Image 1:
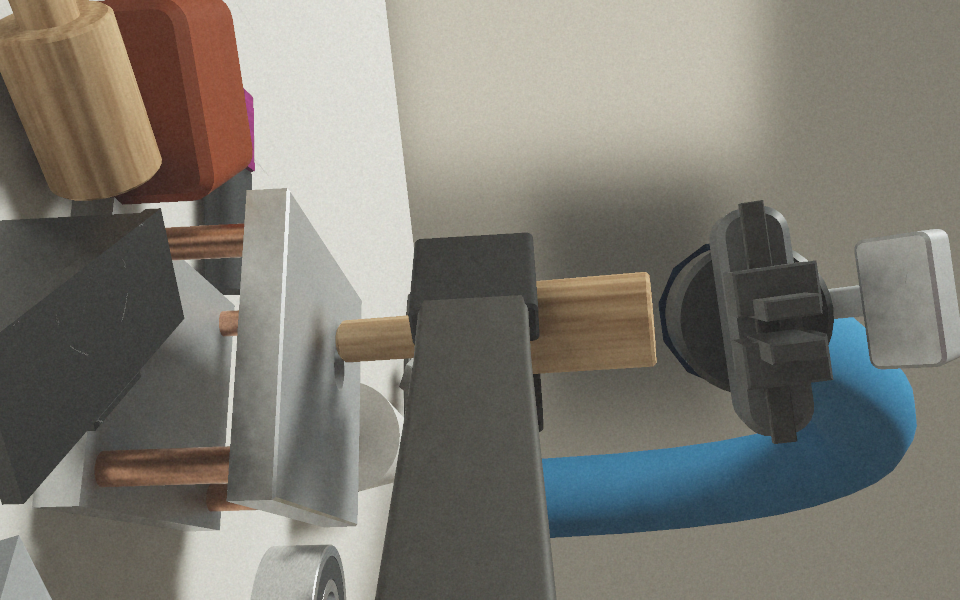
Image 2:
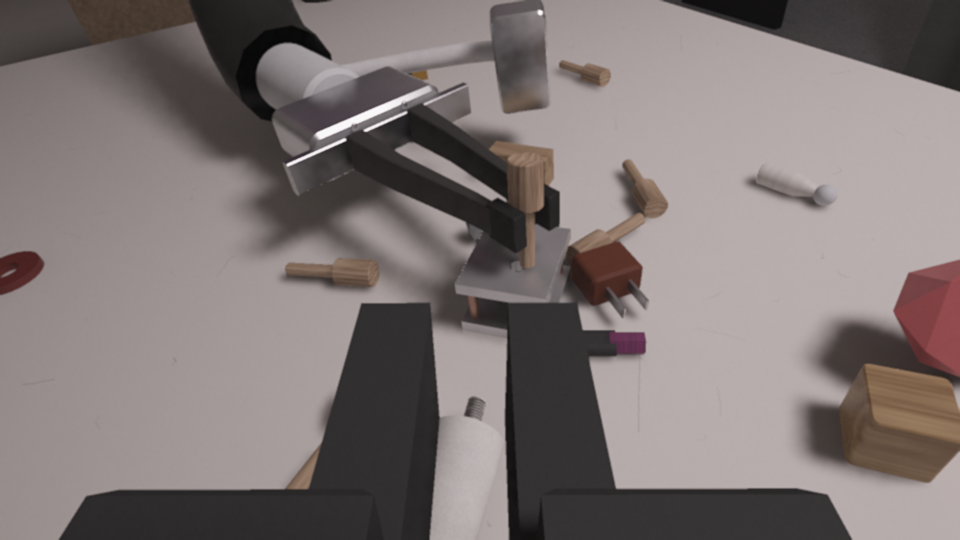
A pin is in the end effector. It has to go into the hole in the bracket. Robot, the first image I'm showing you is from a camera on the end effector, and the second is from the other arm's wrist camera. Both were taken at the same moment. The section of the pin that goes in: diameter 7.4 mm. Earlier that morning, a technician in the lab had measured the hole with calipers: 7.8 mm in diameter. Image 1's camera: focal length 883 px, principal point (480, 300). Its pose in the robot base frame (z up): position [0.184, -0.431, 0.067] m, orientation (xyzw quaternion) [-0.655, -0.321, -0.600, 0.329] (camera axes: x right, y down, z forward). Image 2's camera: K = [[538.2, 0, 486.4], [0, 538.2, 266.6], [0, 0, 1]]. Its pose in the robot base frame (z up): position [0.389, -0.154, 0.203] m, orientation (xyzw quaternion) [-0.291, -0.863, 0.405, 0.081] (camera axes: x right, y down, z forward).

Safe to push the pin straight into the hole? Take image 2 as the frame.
No. Swing the pin's back end 8 deg to the near side, pivoting on its tip. Move the pin 5 mm left. Then slide it straight in.

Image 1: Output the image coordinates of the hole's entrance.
(339, 368)

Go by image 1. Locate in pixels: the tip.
(341, 341)

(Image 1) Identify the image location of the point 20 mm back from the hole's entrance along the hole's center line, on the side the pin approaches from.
(453, 363)

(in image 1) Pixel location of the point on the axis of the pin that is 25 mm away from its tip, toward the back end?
(481, 331)

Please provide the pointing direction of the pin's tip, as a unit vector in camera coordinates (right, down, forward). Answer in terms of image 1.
[-0.97, 0.08, 0.21]

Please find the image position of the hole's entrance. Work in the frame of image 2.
(517, 266)

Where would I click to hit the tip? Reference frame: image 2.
(527, 265)

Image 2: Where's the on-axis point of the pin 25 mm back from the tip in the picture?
(526, 218)

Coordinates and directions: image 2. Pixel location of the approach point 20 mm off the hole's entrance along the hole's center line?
(515, 233)

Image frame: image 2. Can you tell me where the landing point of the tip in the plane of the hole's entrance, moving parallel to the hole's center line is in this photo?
(527, 265)

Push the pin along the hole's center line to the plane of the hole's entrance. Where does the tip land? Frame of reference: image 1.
(338, 341)
